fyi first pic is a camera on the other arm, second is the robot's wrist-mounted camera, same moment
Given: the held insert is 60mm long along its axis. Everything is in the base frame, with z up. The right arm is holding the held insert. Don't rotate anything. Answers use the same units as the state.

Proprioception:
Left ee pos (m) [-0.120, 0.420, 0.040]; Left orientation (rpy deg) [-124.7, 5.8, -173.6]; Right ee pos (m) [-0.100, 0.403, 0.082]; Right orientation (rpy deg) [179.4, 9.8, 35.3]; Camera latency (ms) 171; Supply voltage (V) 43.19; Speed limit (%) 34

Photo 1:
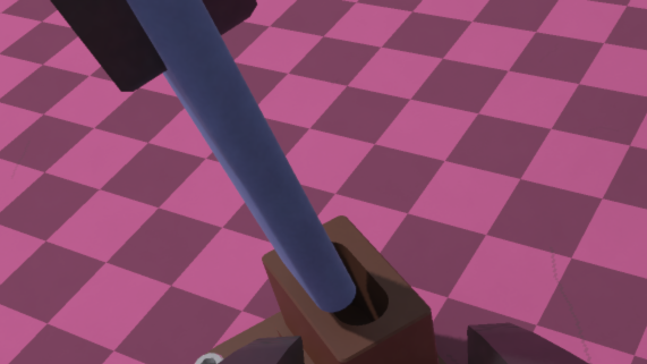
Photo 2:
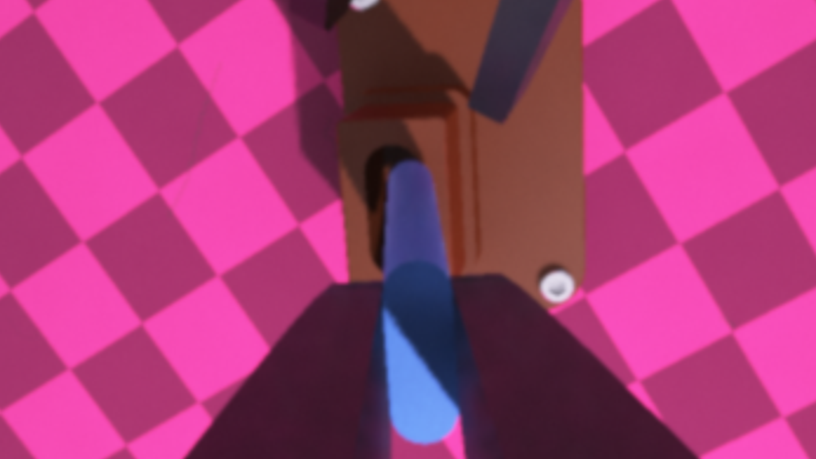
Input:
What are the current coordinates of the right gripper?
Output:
[-0.100, 0.403, 0.082]
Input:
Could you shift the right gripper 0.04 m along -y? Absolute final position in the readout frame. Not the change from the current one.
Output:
[-0.100, 0.363, 0.082]
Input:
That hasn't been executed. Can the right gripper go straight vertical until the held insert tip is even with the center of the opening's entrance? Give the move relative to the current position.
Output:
[0.000, 0.000, -0.004]
